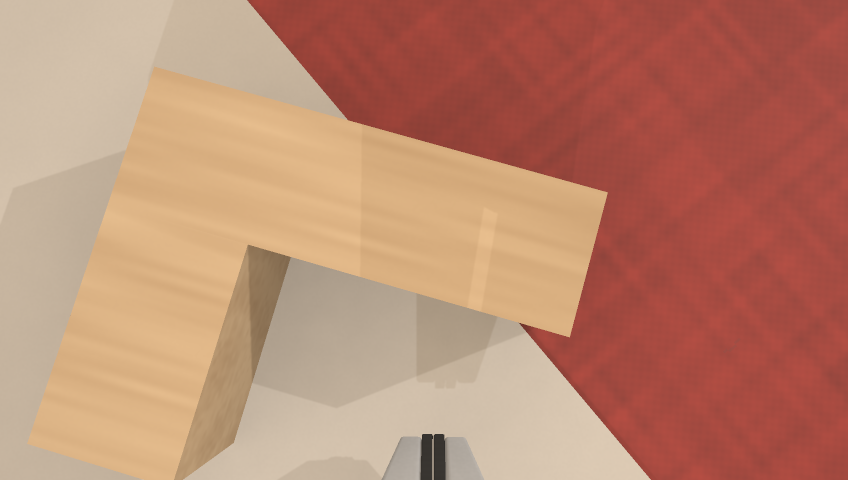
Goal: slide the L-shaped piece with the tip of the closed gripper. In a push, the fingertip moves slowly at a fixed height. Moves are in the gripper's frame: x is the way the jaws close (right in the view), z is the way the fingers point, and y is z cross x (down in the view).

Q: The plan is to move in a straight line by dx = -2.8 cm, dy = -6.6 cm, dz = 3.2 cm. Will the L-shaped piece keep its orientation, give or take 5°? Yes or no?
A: No
